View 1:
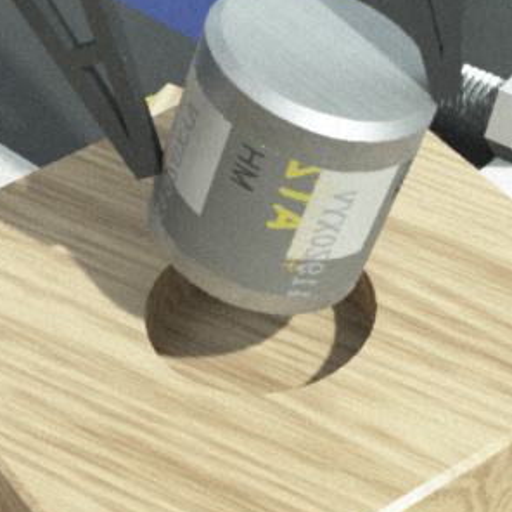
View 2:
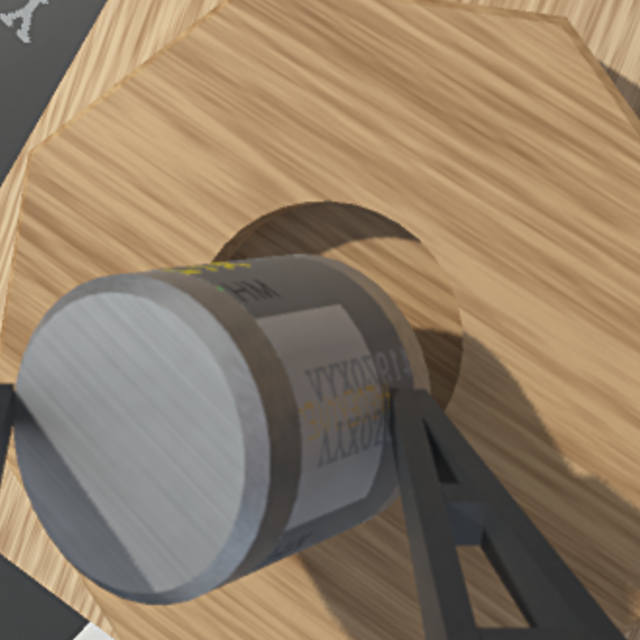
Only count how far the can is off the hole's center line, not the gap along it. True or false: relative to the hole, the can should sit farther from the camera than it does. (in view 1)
False
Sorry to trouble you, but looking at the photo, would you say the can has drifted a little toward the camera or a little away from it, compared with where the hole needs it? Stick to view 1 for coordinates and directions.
away
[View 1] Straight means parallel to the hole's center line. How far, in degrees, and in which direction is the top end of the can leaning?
21° to the right
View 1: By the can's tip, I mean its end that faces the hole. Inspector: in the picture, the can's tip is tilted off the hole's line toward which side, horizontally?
Left
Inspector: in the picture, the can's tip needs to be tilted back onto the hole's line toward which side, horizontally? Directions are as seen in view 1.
Right
